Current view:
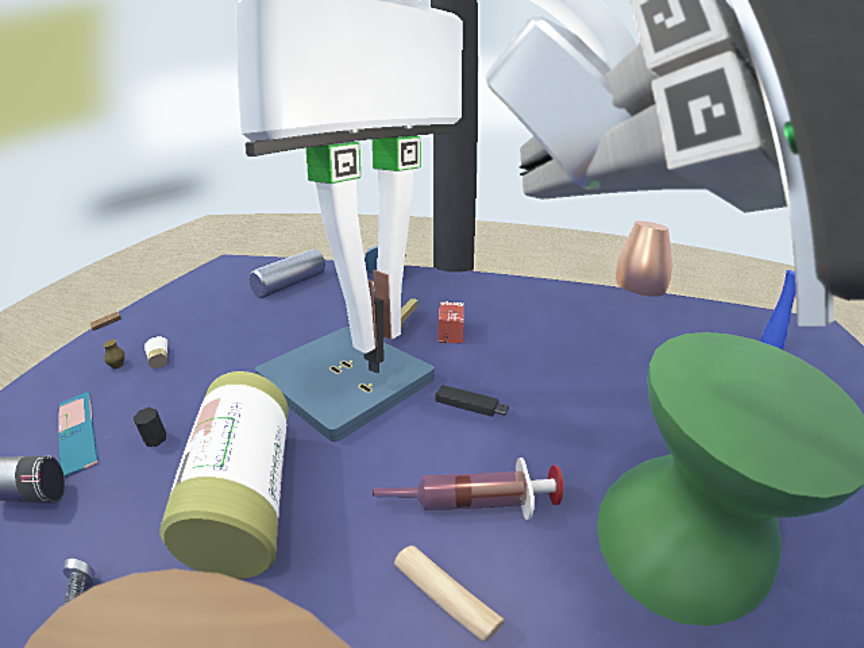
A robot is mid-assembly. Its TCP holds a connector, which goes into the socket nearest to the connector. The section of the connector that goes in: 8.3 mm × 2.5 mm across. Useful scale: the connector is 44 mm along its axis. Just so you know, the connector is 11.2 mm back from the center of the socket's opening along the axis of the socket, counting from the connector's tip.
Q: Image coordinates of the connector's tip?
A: (374, 371)
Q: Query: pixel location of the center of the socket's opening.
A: (365, 388)
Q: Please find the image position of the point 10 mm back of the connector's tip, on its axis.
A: (373, 355)
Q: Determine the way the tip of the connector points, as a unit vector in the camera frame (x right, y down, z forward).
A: [-0.03, 0.96, 0.29]
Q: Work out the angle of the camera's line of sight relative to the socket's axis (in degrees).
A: 54.8
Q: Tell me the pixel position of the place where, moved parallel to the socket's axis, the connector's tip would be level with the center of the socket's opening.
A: (375, 386)
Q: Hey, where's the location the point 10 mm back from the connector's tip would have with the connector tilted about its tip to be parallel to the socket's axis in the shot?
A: (372, 356)
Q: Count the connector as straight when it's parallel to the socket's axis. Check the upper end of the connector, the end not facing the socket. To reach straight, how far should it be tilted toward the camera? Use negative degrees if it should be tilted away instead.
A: 9.6°
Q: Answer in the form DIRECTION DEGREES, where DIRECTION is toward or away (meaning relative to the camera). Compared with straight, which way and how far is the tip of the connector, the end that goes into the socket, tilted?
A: toward 9.6
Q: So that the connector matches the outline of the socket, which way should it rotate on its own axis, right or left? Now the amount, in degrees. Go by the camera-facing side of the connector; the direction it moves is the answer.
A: Unclear from this view: probably between 27.0 deg left and 13.0 deg right. A closer look or another angle would help.
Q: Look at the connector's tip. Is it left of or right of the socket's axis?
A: right
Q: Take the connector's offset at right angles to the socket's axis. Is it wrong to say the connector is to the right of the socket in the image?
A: No
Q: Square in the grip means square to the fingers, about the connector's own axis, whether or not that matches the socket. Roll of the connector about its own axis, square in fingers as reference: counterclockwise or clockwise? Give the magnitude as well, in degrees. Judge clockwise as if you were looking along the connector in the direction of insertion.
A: Unclear from this view: somewhere between 22.0 deg clockwise and 18.0 deg counterclockwise. I'd look again from closer, or from another side.
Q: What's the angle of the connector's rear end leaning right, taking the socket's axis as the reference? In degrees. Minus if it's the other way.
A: 3.3
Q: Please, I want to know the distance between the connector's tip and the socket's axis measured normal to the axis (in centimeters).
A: 0.62
